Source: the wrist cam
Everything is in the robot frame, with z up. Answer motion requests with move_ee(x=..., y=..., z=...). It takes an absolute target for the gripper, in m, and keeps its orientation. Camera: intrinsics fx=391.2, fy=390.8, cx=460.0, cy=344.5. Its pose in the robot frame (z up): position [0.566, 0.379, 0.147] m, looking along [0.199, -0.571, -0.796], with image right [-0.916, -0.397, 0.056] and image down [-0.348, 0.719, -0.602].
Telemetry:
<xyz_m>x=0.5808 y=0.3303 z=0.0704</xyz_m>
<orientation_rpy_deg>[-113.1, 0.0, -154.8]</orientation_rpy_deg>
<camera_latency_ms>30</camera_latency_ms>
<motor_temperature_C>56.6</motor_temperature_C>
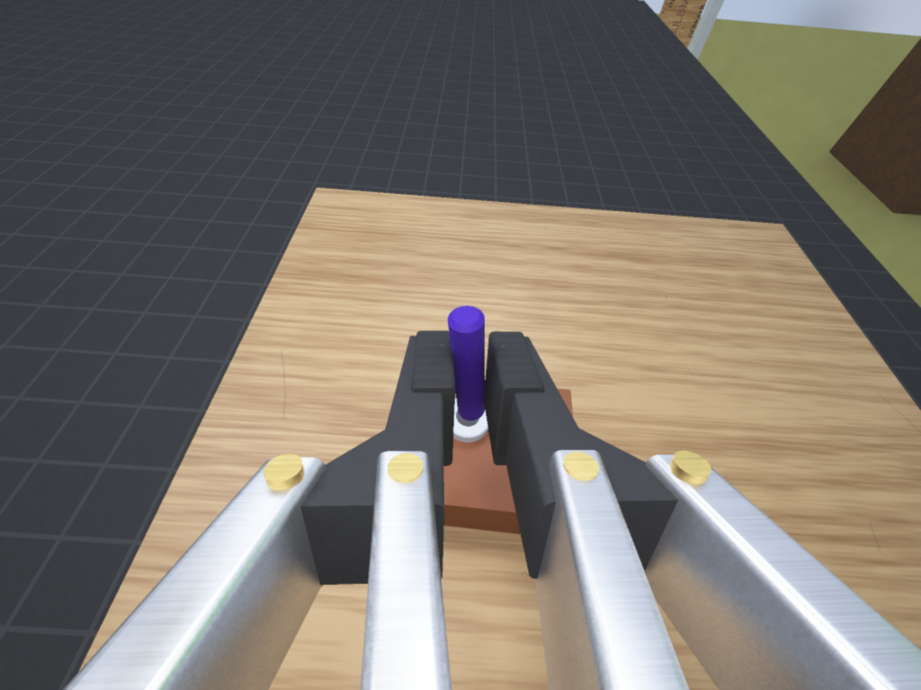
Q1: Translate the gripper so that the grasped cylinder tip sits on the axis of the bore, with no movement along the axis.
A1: move_ee(x=0.5834, y=0.3231, z=0.0704)
